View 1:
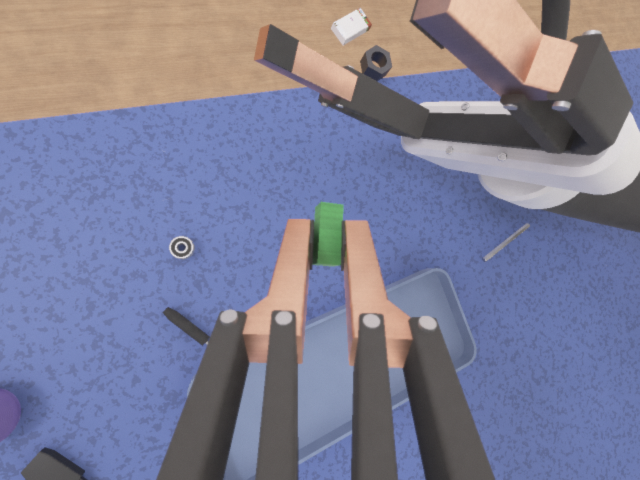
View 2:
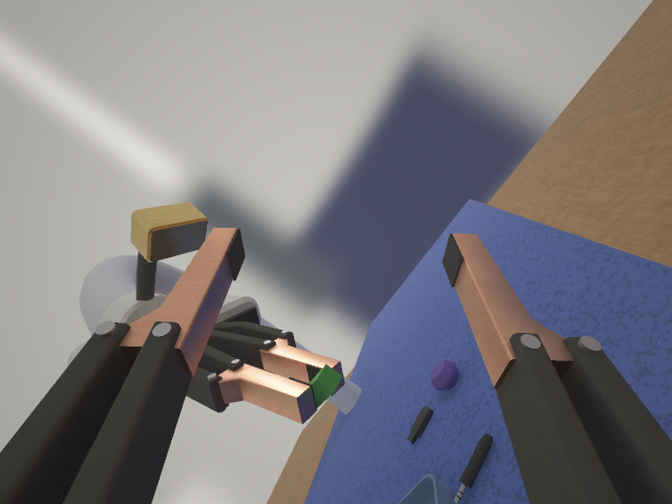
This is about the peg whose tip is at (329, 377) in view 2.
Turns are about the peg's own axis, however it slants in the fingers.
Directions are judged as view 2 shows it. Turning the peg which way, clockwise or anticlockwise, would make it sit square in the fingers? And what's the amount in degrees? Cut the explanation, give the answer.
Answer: 16 deg clockwise

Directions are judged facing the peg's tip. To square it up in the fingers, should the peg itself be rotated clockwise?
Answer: yes
